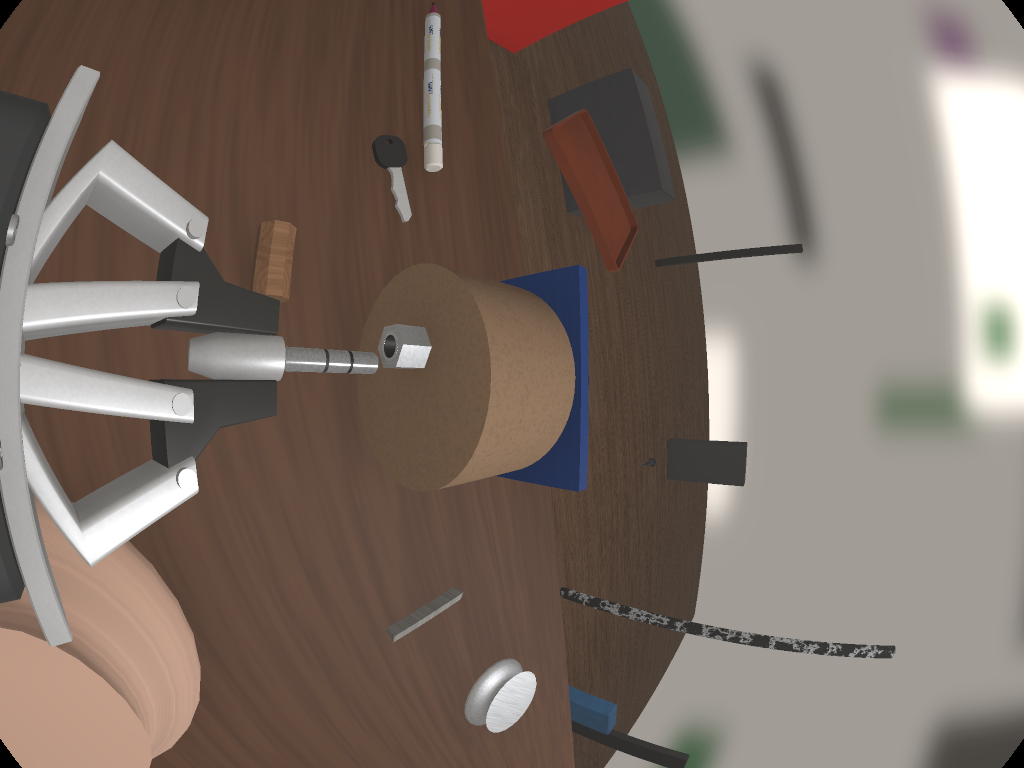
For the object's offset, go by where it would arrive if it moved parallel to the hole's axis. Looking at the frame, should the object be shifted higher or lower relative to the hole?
Higher
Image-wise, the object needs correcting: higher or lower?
Higher
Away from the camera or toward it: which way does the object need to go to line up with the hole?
toward
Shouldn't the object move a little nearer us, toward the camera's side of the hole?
Yes
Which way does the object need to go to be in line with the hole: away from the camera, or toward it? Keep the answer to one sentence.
It needs to go toward the camera.
